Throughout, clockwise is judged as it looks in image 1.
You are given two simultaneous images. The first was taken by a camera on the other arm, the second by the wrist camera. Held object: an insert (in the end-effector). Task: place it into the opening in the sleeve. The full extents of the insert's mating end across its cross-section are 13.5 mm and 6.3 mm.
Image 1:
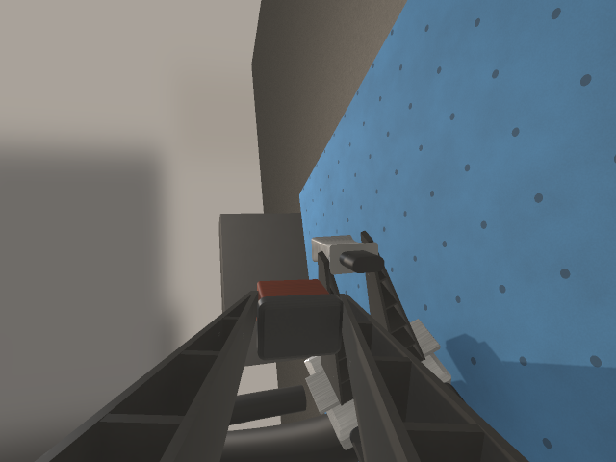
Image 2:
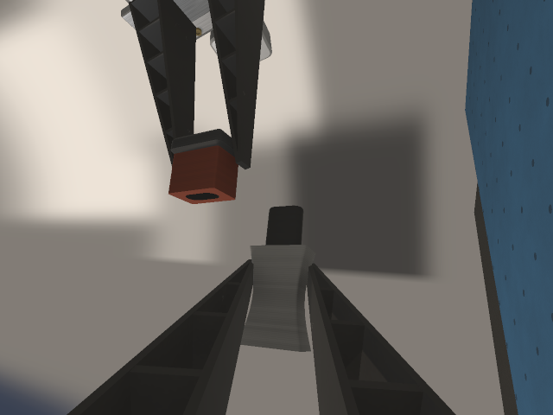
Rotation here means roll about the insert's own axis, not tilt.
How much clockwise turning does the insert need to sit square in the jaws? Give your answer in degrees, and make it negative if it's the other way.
-21.9
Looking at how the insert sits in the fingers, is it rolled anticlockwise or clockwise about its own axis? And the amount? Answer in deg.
Clockwise, 21.9°
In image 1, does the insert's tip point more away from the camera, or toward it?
Toward
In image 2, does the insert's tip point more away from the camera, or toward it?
Away
